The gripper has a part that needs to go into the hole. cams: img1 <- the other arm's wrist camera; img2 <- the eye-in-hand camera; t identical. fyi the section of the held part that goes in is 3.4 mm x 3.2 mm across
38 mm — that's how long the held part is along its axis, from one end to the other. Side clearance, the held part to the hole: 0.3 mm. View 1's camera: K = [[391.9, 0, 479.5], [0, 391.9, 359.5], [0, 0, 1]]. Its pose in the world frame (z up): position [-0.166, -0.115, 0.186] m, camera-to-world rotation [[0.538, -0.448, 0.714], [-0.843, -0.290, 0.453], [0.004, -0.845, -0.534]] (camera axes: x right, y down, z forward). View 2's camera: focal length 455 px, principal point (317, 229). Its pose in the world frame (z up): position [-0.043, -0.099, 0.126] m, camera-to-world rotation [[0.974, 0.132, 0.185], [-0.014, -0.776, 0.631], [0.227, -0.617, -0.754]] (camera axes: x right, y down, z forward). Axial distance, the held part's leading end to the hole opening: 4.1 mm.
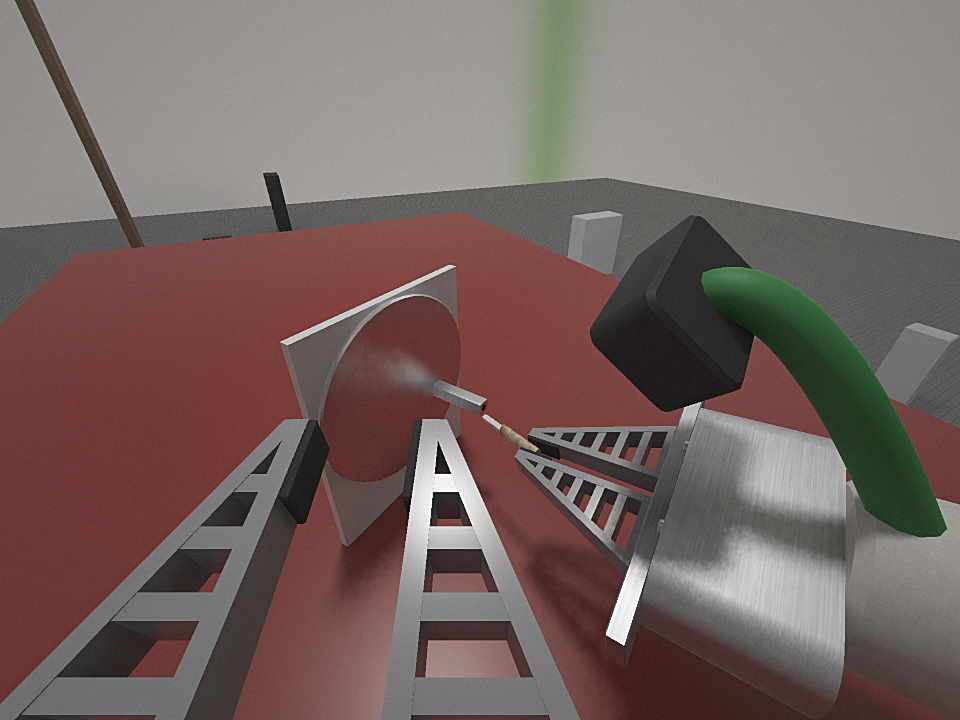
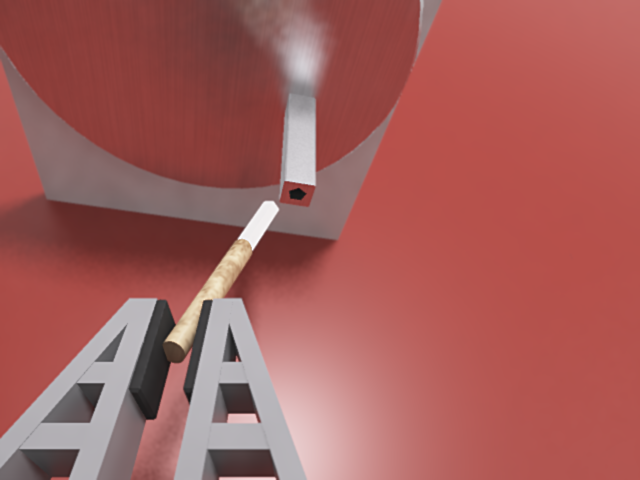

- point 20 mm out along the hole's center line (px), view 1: (517, 421)
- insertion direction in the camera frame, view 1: [-0.84, -0.29, 0.46]
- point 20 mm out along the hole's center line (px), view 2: (294, 271)
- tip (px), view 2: (270, 207)
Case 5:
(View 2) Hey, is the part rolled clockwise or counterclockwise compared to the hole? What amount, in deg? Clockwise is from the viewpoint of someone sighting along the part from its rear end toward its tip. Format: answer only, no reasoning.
clockwise, 8 degrees
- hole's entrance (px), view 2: (297, 194)
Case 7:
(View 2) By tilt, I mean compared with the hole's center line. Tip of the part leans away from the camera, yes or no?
Yes
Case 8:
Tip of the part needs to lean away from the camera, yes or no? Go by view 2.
No
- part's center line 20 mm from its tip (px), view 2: (228, 270)
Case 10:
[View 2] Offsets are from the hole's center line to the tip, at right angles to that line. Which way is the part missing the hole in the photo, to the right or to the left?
It's missing it to the left.
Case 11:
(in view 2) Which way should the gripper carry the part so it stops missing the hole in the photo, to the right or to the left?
It should carry it to the right.
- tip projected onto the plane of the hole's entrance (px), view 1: (478, 414)
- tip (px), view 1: (484, 417)
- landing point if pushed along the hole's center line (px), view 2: (272, 193)
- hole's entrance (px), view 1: (483, 407)
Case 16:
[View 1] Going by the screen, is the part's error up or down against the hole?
The error is down on the screen.
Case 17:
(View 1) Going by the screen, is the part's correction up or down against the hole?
The correction is up on the screen.
